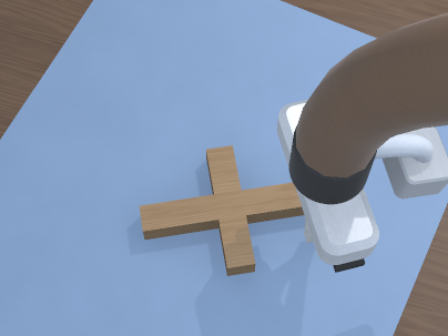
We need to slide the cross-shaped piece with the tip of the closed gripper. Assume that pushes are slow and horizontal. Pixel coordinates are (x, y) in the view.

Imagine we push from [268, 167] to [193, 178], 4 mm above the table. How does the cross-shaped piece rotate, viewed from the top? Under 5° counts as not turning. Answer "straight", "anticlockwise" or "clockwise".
anticlockwise
